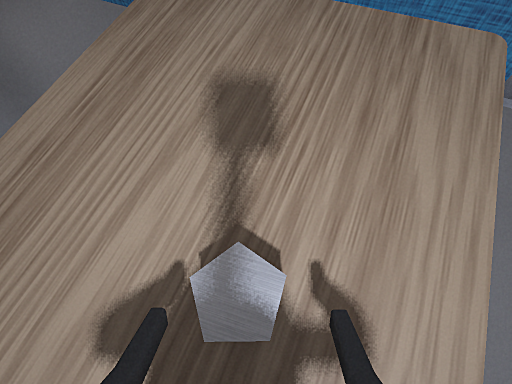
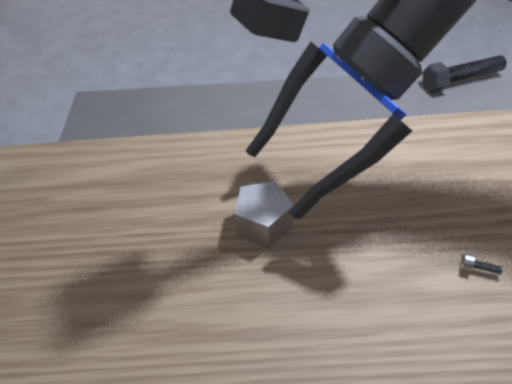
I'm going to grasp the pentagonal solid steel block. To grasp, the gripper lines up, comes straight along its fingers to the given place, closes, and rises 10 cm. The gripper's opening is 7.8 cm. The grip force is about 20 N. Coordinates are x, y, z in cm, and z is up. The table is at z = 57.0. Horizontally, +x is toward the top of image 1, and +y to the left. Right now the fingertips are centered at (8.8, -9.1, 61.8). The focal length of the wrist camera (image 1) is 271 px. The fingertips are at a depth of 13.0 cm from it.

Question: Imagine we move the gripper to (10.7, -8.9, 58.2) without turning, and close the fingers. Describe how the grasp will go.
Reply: It's held firmly, and lifts cleanly.

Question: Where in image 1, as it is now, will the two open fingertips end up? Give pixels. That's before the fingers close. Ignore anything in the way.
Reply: (186, 283) and (310, 284)

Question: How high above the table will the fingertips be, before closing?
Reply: 1.2 cm
